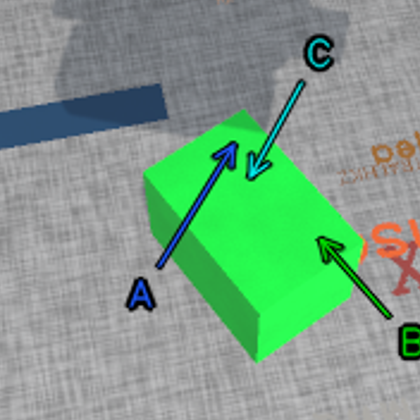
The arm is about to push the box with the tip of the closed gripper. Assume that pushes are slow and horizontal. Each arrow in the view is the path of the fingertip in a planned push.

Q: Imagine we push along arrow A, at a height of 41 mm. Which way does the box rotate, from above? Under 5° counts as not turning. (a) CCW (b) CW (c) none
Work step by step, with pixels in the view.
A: The push goes from (159, 266) to (233, 145).
In the view, it goes mostly up.
The center of mass is at (250, 236). Projected to the push's height, it's at (251, 212).
The push's line passes left of the center of mass.
Pushing up, left of the center of mass, turns it clockwise.
Answer: b
